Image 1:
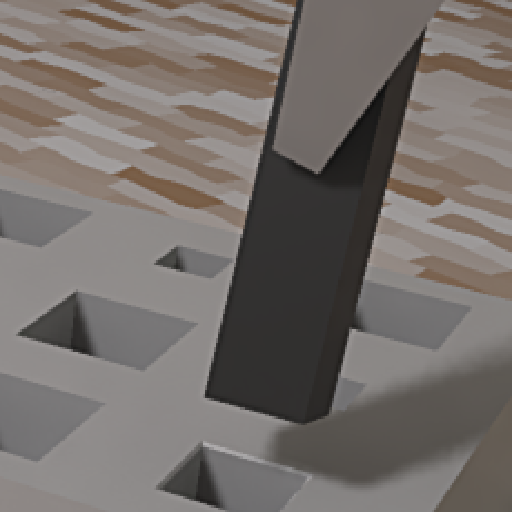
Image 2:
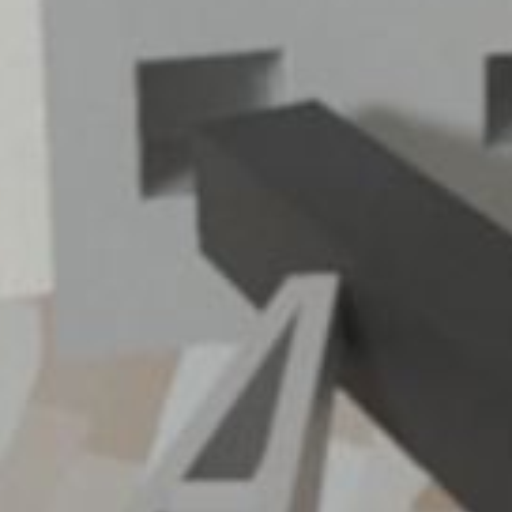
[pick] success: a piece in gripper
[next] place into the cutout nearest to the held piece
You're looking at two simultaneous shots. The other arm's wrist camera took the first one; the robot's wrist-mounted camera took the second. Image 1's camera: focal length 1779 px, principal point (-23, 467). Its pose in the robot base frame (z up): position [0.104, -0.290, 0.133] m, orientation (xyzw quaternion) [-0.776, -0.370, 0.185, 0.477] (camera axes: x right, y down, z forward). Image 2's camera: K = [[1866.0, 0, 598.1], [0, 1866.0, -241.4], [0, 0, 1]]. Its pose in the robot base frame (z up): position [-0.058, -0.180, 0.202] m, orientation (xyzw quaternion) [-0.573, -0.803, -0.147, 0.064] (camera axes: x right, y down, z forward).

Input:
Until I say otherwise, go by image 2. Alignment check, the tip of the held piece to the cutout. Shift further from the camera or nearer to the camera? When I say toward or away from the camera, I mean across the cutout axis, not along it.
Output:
nearer
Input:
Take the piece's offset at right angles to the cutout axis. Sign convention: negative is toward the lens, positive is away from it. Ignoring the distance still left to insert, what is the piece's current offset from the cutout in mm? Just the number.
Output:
2.0
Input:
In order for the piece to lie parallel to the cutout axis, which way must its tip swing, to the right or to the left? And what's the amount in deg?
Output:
right, 17 degrees
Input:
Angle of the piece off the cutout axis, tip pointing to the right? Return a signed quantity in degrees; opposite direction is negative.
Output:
-17
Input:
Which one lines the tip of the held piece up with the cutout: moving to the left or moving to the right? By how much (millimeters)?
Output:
left, 2.6 mm
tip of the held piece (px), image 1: (267, 406)
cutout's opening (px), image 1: (234, 481)
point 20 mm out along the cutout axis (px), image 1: (260, 318)
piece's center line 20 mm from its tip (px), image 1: (310, 229)
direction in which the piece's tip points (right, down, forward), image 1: [-0.20, 0.95, 0.22]
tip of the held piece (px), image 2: (257, 173)
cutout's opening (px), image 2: (214, 125)
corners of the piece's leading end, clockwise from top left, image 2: (190, 124), (315, 97), (320, 220), (197, 251)
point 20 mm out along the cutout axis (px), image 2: (233, 213)
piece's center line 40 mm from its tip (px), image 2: (484, 360)
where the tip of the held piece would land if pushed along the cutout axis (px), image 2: (247, 138)
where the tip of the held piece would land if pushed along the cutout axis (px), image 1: (256, 474)
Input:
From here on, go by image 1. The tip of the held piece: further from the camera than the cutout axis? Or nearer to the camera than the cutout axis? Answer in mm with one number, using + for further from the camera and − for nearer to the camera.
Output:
2.4
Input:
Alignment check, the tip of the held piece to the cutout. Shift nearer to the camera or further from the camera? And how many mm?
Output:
nearer, 2.4 mm
